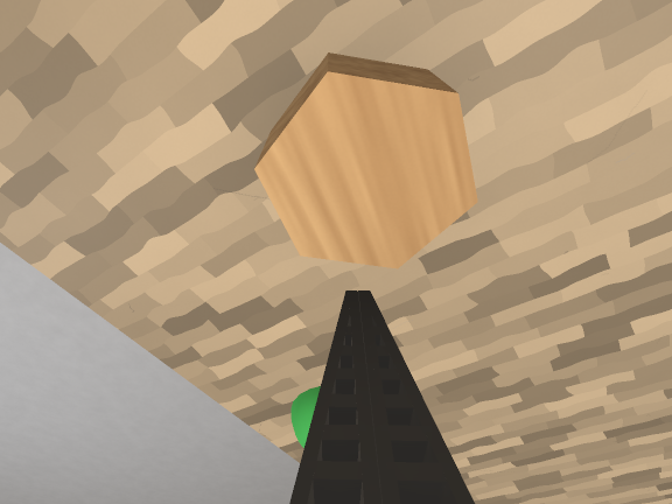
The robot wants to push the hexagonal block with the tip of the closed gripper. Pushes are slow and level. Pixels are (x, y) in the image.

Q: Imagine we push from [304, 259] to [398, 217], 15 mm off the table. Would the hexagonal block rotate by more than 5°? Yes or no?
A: Yes
